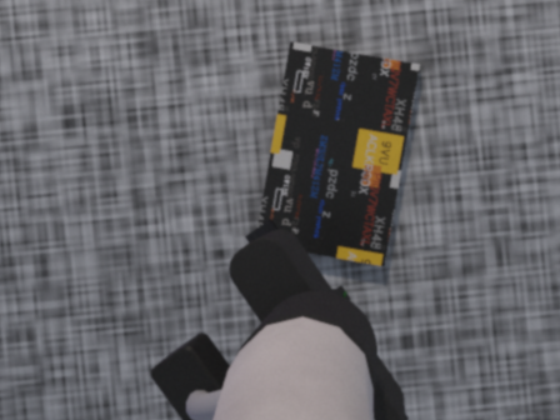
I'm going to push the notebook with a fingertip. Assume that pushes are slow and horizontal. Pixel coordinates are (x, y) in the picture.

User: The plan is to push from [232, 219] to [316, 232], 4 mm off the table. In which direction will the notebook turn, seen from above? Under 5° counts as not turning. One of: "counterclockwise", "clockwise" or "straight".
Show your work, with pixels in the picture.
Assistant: In the picture, it goes mostly right.
The center of mass is at [337, 154].
The push's line passes below the center of mass.
Pushing right, below the center of mass, turns it counterclockwise.
Answer: counterclockwise
